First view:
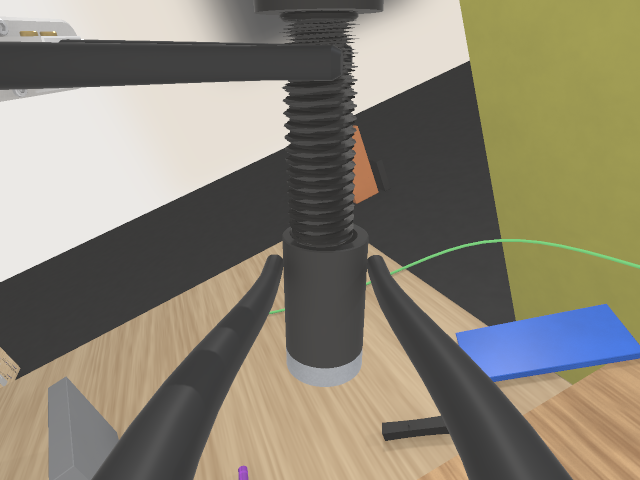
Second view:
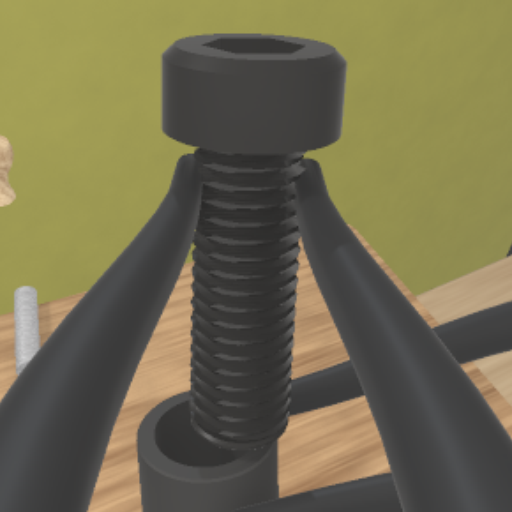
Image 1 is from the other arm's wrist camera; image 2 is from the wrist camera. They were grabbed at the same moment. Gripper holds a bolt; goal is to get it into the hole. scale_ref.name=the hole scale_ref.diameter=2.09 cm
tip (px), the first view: [321, 233]
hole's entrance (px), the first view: [325, 233]
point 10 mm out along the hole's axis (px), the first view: [325, 204]
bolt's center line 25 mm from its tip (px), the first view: [320, 153]
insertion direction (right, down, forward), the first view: [0.00, 0.92, 0.39]
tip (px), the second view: [239, 418]
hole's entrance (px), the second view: [207, 429]
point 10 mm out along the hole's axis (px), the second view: [204, 386]
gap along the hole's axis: 2.6 mm
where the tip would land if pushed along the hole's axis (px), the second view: [239, 429]
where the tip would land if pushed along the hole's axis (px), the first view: [321, 241]

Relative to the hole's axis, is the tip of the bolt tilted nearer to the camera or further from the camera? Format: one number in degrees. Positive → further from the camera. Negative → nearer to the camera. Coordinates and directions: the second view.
1

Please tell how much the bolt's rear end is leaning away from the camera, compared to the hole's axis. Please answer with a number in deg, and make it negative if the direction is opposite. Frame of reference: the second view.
-1

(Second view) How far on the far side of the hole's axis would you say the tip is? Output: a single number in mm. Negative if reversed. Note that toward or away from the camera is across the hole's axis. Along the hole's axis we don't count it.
-0.5

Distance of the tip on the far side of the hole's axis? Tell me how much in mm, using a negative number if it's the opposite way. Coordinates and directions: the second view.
-0.5

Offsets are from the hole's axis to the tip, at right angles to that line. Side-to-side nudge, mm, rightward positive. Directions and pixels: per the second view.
-6.4 mm

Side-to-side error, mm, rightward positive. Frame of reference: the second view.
6.4 mm

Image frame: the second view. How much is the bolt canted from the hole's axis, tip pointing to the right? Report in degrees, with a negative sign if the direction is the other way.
-4
